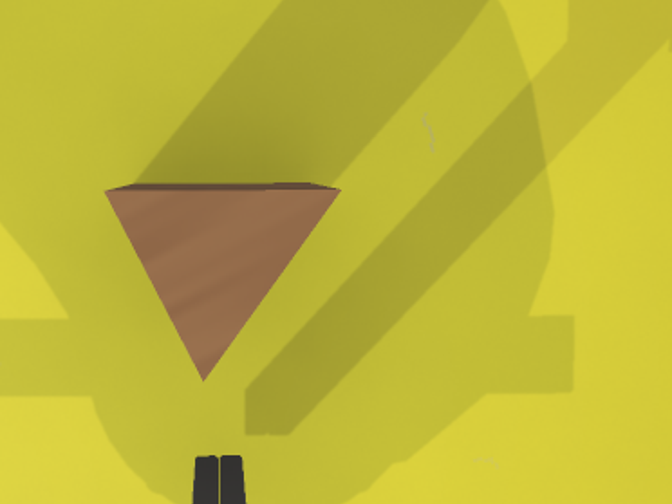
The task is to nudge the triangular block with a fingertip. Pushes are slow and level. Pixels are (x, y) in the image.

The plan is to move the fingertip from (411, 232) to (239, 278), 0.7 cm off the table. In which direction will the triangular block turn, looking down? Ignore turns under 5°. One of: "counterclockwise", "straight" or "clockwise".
clockwise
